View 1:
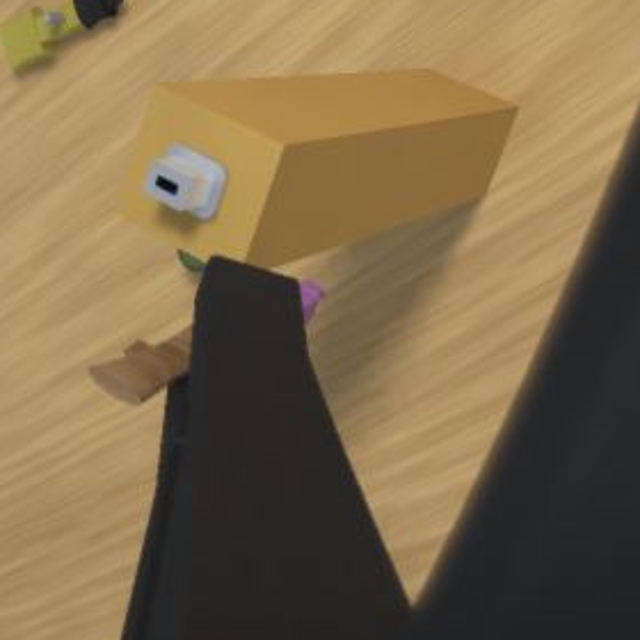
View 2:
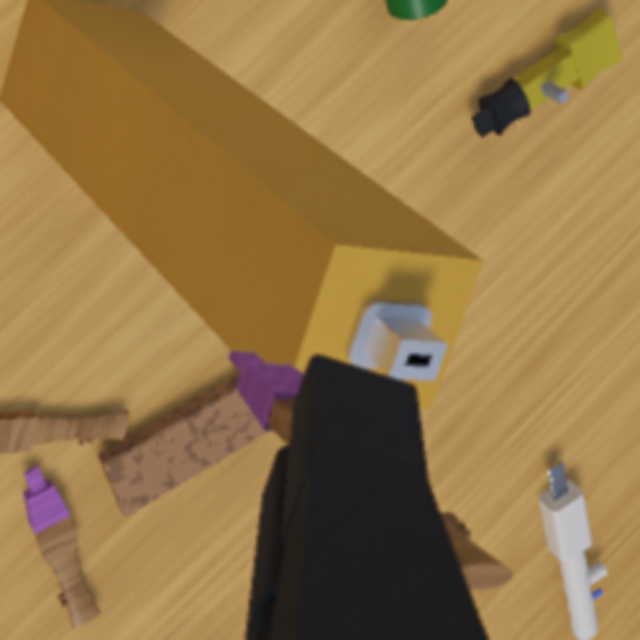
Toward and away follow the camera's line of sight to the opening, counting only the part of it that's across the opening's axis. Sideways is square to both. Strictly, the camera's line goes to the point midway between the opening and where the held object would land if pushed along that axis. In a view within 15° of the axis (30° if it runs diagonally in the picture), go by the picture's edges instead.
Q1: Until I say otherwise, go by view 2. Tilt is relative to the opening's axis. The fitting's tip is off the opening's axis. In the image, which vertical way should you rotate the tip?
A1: Up

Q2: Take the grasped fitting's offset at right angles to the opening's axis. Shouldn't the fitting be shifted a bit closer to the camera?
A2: No
